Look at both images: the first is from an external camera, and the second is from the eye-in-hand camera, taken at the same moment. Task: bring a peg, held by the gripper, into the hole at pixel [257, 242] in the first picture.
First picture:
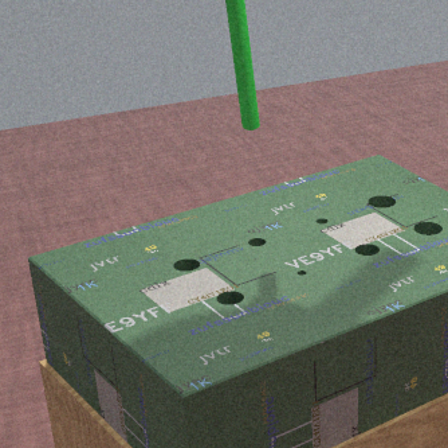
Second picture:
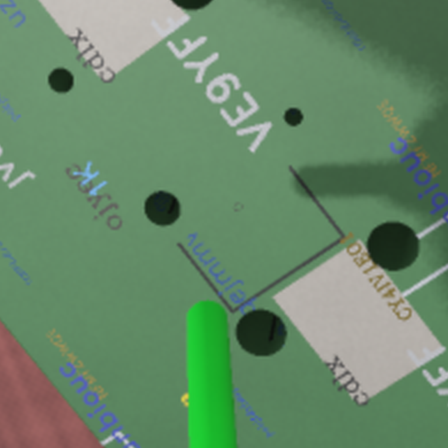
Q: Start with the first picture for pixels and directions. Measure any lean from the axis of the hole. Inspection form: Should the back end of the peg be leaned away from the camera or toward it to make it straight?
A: The back end should be leaned 7.6° away from the camera.
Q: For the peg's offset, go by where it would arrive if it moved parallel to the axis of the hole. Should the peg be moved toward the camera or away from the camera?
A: away from the camera
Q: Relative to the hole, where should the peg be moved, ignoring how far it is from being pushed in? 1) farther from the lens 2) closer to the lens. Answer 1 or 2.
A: 1
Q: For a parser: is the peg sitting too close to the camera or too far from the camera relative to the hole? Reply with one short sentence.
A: It is too close to the camera.
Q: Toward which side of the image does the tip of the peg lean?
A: Right
